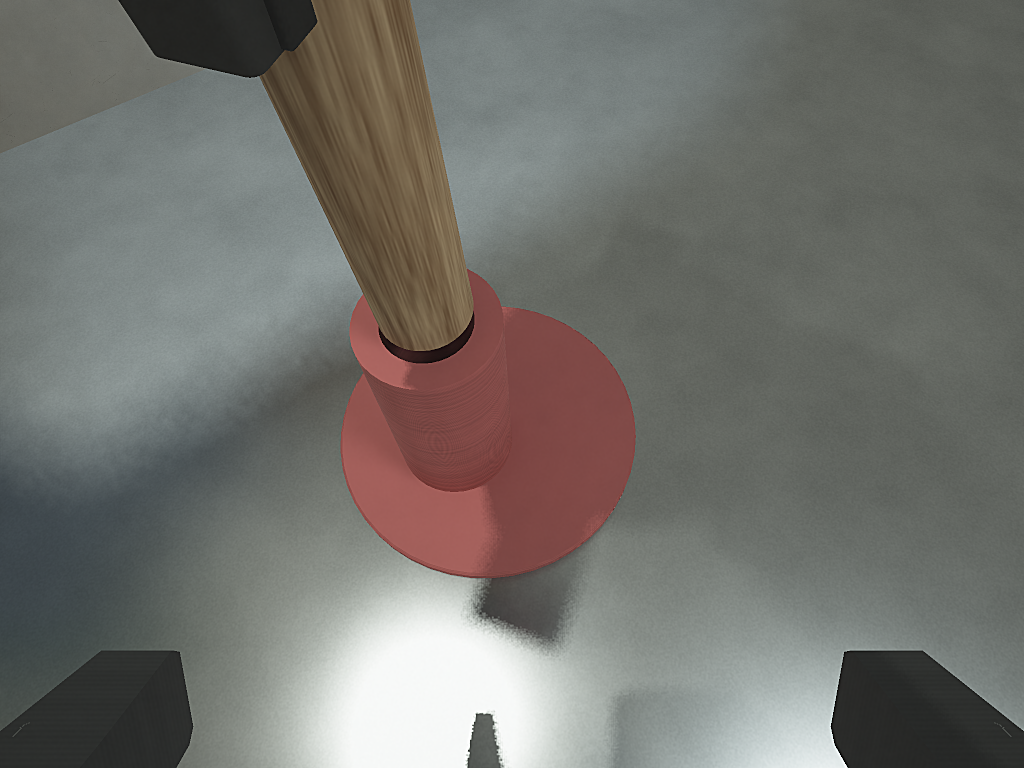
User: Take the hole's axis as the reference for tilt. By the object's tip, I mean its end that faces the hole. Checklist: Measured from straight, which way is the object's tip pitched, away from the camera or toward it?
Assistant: The tip is pitched 1.6° away from the camera.
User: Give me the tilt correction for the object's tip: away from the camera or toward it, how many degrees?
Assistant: Toward the camera, 1.6°
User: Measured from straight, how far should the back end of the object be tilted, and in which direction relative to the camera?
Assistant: 1.6°, away from the camera
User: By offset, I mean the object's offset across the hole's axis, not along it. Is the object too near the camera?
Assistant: No
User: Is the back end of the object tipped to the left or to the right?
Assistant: left
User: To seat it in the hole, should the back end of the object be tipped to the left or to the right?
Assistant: right
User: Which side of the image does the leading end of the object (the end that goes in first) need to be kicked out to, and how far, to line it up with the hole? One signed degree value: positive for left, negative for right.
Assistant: 2.5°
